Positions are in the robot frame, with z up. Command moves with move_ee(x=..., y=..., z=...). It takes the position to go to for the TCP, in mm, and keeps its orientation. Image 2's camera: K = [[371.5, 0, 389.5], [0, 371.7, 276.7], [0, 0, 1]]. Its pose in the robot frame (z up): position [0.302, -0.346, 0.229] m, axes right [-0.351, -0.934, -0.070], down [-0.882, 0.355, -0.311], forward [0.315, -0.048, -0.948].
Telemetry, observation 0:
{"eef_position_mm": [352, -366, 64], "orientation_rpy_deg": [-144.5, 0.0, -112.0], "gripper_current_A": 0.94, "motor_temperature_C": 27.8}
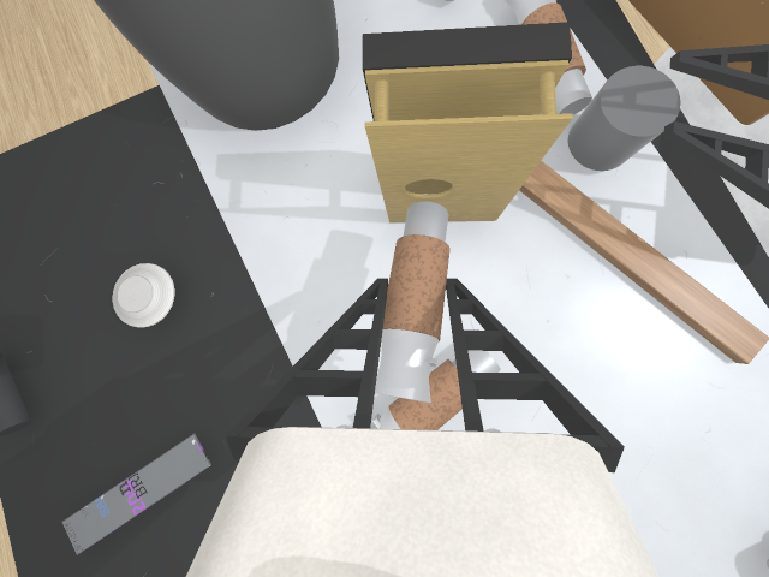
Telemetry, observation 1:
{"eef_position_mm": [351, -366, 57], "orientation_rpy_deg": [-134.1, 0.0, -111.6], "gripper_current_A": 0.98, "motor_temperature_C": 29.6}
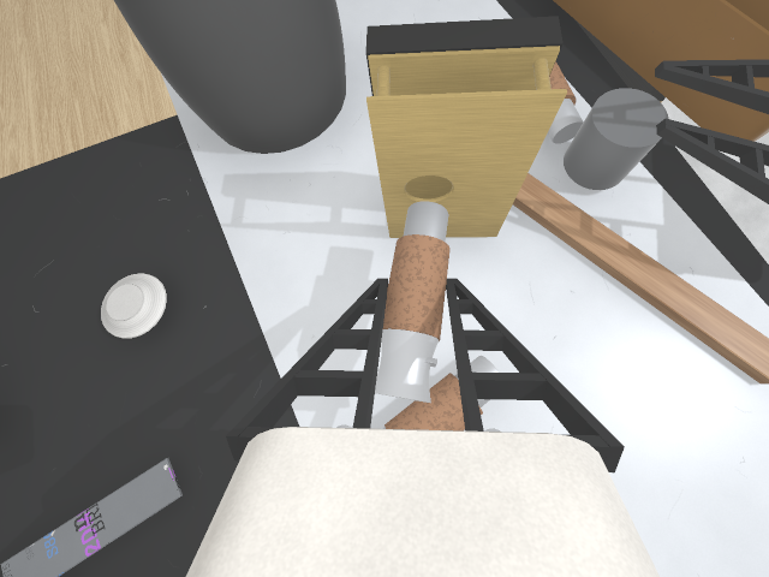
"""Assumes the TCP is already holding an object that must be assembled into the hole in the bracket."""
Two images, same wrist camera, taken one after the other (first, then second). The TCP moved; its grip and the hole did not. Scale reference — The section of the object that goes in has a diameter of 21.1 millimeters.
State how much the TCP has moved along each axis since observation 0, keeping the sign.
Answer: [-1, 0, -7]
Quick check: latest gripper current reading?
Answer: 0.98 A
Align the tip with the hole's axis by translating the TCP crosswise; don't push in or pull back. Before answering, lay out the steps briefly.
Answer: Now at [351, -366, 57]
Move by [0, 0, 4]
x: 351 + 0 = 351
y: -366 + 0 = -366
z: 57 + 4 = 61
Answer: move_ee(x=351, y=-366, z=61)
